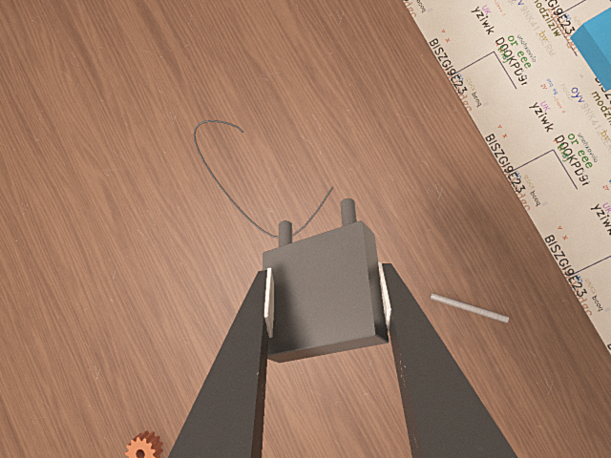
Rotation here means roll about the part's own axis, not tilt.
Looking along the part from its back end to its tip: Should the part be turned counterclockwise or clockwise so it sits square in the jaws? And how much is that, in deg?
clockwise, 27.5°
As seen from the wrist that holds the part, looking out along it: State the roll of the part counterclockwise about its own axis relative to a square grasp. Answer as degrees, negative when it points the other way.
27.5
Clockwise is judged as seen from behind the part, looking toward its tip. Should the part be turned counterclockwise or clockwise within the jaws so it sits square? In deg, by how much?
clockwise, 27.5°
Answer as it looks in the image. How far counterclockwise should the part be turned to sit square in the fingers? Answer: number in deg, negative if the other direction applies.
-27.5
